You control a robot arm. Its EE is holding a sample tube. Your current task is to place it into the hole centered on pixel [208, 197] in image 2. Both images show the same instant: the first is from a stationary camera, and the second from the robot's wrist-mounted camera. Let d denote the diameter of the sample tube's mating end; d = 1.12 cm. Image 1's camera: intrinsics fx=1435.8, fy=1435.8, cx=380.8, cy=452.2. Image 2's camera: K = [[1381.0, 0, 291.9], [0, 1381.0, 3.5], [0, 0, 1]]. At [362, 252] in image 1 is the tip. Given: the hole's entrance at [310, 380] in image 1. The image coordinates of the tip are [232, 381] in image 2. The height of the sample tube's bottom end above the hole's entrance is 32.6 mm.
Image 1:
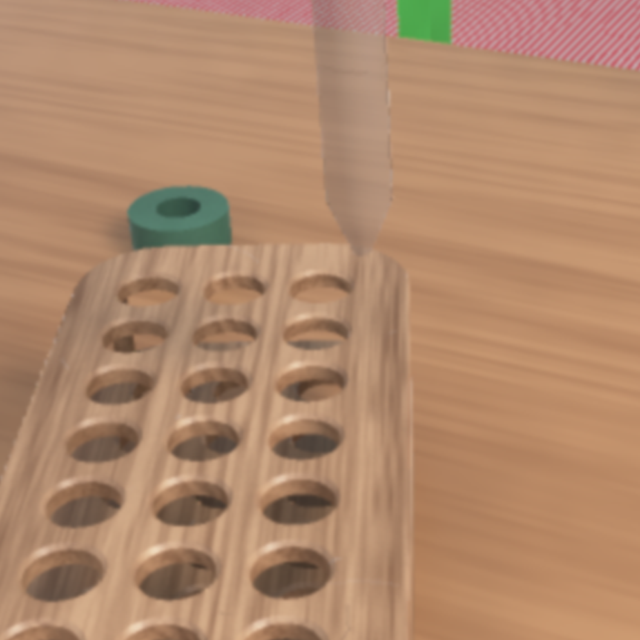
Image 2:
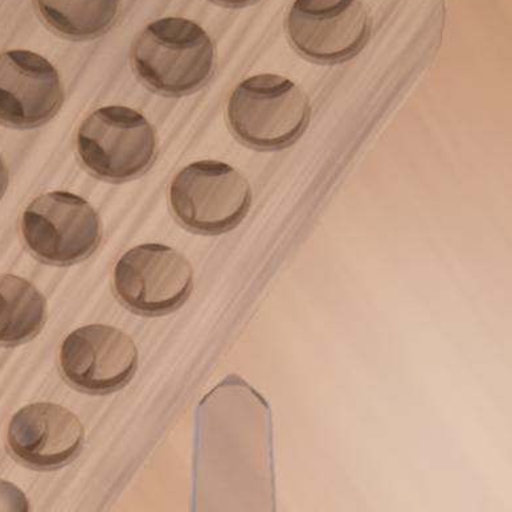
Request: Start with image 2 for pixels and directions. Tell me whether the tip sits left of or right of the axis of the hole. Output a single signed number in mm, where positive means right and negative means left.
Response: 4
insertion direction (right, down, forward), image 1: [0.03, 0.81, 0.59]
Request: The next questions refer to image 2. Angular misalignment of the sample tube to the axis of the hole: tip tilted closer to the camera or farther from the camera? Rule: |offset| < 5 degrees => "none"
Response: none
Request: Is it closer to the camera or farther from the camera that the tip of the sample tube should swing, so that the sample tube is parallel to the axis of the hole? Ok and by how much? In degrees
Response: 1 degree closer
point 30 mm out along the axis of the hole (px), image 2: [206, 282]
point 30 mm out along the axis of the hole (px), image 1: [300, 238]
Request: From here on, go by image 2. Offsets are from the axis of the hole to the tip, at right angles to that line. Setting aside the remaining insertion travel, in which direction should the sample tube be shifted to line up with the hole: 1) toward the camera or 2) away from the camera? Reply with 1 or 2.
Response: 1
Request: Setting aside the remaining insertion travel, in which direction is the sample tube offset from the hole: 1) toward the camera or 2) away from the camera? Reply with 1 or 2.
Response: 2
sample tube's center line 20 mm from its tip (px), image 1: [356, 141]
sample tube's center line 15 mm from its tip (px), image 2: [233, 439]
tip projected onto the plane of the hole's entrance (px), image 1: [369, 411]
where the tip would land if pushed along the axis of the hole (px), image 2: [231, 277]
